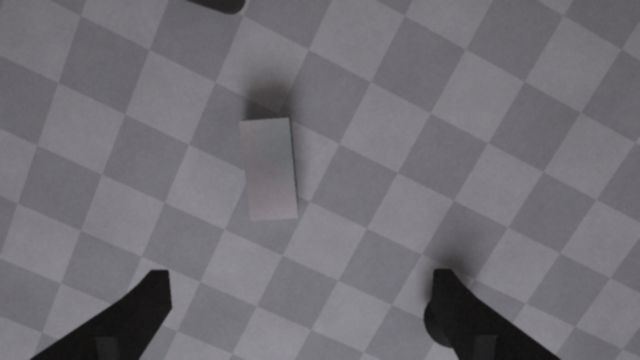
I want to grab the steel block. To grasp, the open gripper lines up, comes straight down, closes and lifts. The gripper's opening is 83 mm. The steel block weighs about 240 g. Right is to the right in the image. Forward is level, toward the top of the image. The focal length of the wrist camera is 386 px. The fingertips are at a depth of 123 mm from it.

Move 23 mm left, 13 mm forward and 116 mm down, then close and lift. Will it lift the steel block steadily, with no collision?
Yes.
